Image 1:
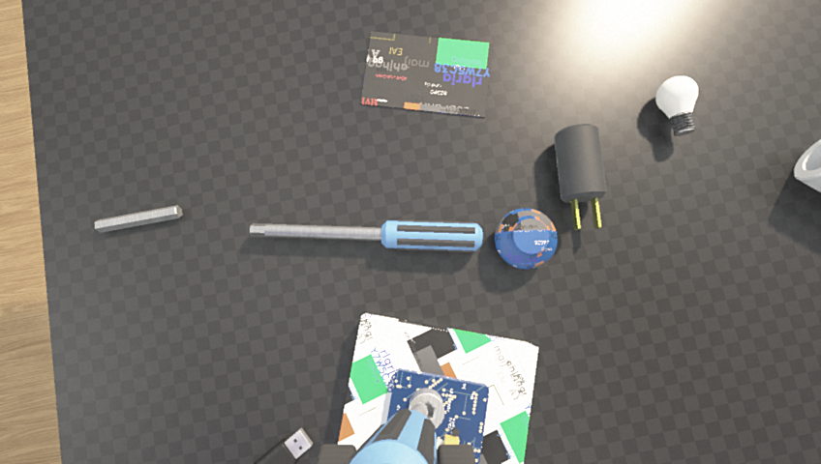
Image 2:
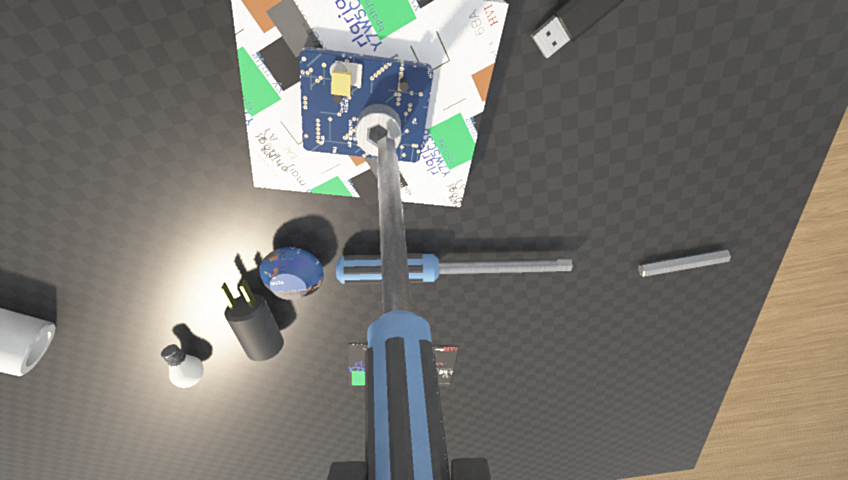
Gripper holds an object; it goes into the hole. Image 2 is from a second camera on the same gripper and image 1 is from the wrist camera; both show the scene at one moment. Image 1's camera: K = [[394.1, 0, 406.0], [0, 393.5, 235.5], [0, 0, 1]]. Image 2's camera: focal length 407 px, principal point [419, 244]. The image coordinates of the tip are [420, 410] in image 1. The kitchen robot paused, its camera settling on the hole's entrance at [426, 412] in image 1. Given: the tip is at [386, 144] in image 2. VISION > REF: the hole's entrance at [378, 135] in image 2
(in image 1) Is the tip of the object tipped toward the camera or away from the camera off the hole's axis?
away
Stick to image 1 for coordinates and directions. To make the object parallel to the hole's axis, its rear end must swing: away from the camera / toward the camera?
away
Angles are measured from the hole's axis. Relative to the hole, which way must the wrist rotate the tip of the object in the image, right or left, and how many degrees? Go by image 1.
Left, 2 degrees
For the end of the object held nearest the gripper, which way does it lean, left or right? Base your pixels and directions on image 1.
left
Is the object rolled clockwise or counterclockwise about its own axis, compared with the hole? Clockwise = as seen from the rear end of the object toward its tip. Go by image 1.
counterclockwise
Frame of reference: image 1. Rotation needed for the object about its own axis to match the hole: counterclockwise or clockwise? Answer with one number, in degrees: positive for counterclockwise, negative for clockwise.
-10
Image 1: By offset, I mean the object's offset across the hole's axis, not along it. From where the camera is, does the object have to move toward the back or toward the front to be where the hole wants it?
back
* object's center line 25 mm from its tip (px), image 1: [418, 415]
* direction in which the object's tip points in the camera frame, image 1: [0.07, 0.31, 0.95]
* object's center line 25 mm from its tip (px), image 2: [389, 183]
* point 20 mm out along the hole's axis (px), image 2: [376, 156]
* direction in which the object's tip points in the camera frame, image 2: [-0.09, -0.75, 0.65]
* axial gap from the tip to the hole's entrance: 4.1 mm
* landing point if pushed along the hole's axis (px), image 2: [386, 140]
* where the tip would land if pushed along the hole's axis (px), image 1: [420, 407]
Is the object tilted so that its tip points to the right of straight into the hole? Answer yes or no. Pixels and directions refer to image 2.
no
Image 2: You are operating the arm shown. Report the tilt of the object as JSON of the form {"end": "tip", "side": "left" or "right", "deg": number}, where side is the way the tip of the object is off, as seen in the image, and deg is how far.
{"end": "tip", "side": "left", "deg": 4}
